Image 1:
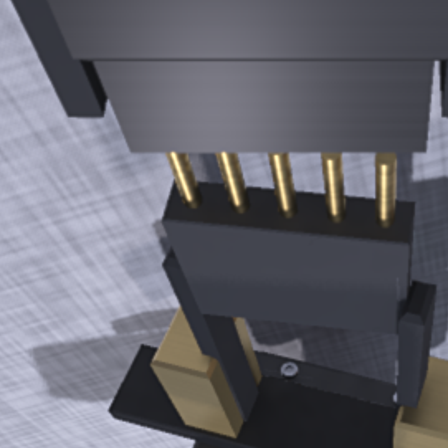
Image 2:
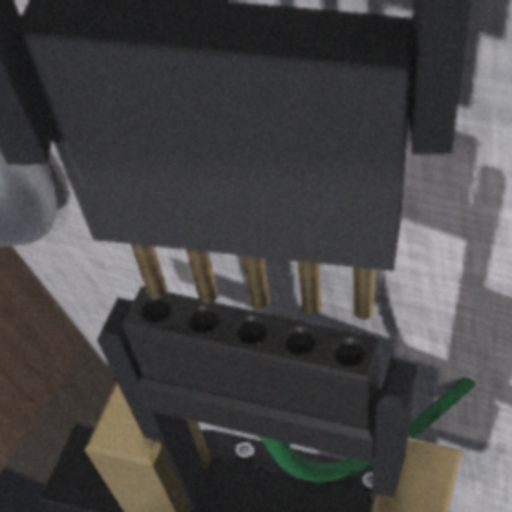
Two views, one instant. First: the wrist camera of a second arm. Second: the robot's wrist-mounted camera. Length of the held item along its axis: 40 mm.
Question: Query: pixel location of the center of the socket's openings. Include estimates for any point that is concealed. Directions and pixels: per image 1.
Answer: [280, 132]
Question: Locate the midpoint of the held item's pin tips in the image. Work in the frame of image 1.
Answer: [277, 147]
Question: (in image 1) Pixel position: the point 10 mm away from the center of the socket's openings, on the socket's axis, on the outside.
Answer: [288, 187]
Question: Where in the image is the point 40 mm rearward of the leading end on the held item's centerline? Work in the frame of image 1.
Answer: [305, 305]
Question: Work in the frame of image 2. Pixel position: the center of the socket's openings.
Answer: [251, 330]
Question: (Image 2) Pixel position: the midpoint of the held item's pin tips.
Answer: [259, 300]
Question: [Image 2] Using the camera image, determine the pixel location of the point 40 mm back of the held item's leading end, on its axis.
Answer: [216, 27]
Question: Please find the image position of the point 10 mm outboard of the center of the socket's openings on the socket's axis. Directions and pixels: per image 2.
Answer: [243, 285]
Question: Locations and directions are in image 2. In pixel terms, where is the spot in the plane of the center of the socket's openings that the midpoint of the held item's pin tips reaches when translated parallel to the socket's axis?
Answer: [263, 320]
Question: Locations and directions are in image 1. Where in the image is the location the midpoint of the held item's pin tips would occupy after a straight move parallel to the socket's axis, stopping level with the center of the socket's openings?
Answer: [272, 120]
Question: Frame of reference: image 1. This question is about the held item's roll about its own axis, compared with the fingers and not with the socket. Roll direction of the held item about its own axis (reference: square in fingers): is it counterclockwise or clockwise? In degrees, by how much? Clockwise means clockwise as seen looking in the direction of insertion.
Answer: clockwise, 9 degrees
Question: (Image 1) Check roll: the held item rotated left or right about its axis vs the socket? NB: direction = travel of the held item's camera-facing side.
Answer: left
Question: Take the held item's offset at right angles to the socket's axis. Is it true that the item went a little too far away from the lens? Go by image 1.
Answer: Yes
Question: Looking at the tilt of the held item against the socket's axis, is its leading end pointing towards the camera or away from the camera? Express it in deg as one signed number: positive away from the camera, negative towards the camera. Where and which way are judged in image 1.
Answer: -1
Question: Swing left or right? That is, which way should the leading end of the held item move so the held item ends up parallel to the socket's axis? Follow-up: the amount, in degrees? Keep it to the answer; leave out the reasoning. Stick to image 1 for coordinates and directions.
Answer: right, 1 degree
